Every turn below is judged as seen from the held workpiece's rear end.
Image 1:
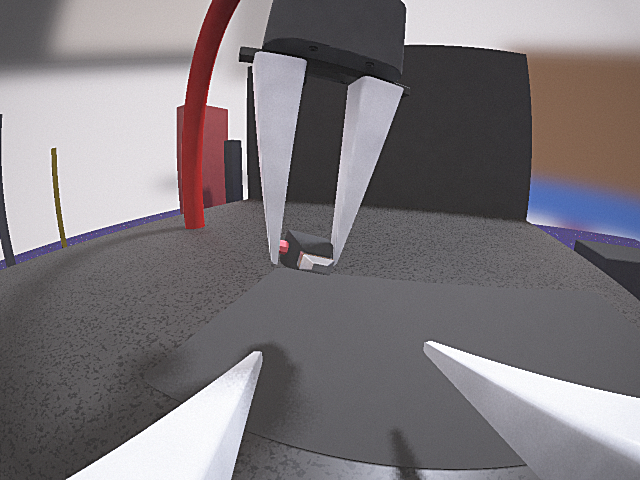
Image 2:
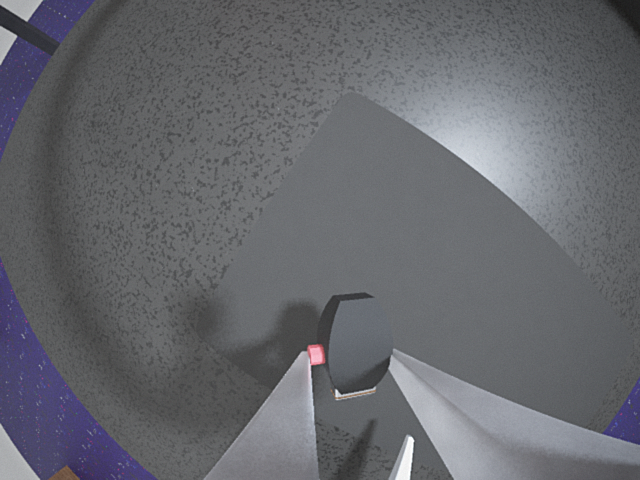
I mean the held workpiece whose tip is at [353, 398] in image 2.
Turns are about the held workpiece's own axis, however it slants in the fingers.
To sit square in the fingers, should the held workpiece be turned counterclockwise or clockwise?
clockwise
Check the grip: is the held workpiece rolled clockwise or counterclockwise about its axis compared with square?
counterclockwise
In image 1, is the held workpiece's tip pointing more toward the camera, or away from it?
toward
